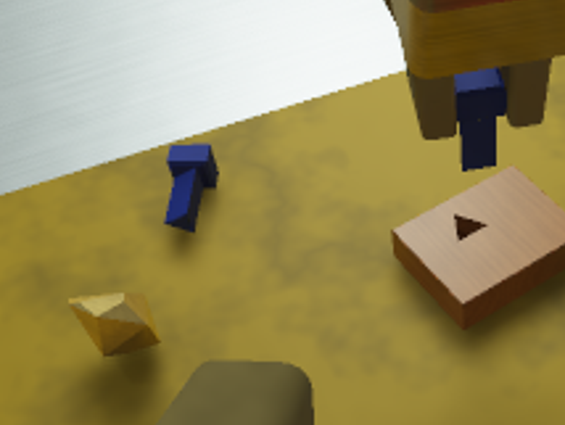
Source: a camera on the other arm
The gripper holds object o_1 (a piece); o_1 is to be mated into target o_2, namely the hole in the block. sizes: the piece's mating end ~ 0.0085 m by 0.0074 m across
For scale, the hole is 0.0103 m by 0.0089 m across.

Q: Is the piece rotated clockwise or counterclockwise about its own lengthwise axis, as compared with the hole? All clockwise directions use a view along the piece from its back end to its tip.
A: Clockwise
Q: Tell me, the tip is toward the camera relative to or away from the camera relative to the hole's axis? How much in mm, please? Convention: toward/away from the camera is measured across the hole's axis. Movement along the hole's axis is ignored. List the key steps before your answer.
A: Tip at x=477, y=162, hole at x=466, y=226
Gap along the axis ≈ 32.9 mm
Pushed straight in, it lands at x=478, y=253
Its miss has a component of 26.8 px toward the camera
Scale that way ≈ 2.77 px/mm
Offset = 26.8 / 2.77 = 9.7 mm
Answer: Toward, 9.7 mm
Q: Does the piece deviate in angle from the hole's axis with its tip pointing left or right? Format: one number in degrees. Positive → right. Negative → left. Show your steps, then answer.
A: Tip at x=477, y=162
20 mm back along its center line: x=475, y=99
If it were straight, that would be at x=476, y=97
The difference has a component of 0.8 px left
At about 4.47 px/mm, that's 0.8 / 4.47 = 0.2 mm
Its back end leans asin(0.2 / 20) = 1° that way, so its tip points right
Answer: 1
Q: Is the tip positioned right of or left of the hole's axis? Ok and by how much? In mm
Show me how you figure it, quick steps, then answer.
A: Tip at x=477, y=162, hole at x=466, y=226
Gap along the axis ≈ 32.9 mm
Pushed straight in, it lands at x=478, y=253
Its miss has a component of 11.3 px right
Scale that way ≈ 3.7 px/mm
Offset = 11.3 / 3.7 = 3.1 mm
Answer: Right, 3.1 mm
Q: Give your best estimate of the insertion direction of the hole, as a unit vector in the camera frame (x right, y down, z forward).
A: [0.00, 0.60, 0.80]
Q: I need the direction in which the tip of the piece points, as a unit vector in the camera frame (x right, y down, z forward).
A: [0.01, 0.57, 0.82]
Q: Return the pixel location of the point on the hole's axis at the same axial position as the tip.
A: x=464, y=135
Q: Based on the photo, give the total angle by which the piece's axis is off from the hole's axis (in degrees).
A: 2°
